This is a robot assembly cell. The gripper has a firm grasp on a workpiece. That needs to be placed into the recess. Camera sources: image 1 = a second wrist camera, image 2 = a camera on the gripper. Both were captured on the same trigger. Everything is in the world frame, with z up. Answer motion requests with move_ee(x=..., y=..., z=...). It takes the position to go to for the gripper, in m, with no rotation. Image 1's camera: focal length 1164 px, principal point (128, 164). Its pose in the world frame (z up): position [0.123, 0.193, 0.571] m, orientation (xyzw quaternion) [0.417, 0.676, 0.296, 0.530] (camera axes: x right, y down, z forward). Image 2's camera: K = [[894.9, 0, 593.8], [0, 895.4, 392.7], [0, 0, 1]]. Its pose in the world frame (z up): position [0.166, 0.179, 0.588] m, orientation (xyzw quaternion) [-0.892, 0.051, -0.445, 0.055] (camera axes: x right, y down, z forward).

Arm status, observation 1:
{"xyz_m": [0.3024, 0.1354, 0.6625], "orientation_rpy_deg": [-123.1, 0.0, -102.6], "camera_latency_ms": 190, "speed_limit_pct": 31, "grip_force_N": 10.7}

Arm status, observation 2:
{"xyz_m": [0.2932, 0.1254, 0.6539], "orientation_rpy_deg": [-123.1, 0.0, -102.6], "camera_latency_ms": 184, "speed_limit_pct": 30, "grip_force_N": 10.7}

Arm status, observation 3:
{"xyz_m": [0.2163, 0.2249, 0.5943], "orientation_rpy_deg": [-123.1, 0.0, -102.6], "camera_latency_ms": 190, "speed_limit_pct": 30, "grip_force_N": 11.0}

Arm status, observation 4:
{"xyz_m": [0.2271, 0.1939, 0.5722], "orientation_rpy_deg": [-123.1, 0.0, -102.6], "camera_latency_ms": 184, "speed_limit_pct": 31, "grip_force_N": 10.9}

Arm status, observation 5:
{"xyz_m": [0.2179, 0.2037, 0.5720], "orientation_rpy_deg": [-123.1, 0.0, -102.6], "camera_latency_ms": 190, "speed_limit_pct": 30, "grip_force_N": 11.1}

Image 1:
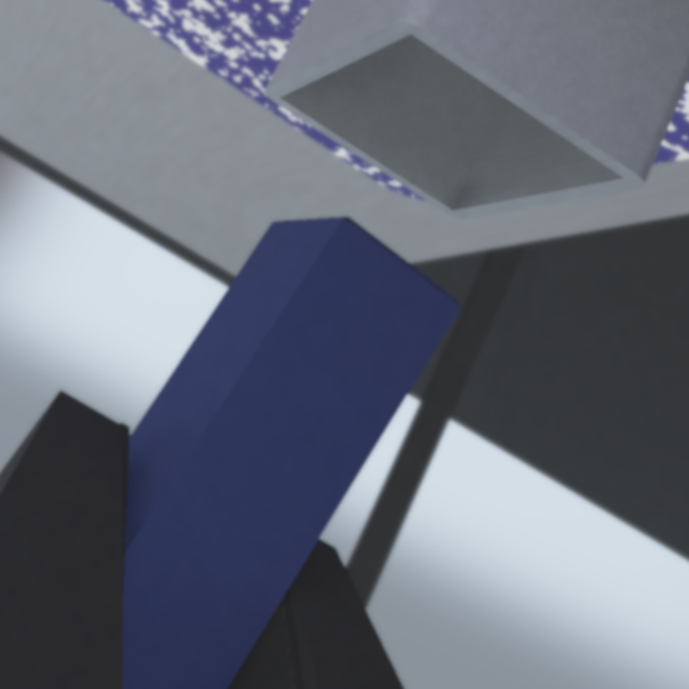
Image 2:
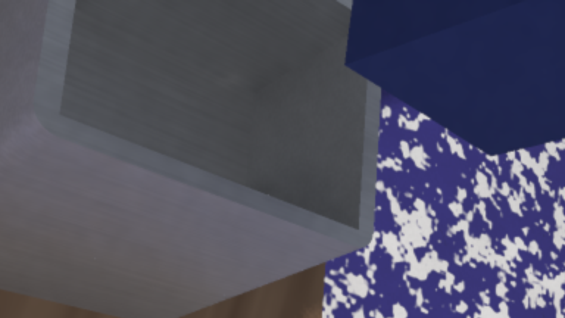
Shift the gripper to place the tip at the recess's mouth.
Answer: move_ee(x=0.2082, y=0.2027, z=0.5644)
